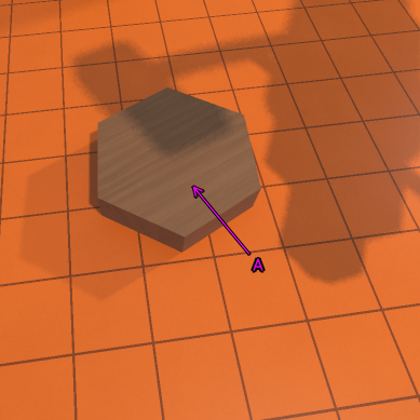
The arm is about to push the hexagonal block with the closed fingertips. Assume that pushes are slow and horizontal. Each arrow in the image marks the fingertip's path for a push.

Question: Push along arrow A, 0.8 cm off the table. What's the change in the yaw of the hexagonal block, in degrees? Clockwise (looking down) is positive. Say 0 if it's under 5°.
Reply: 0
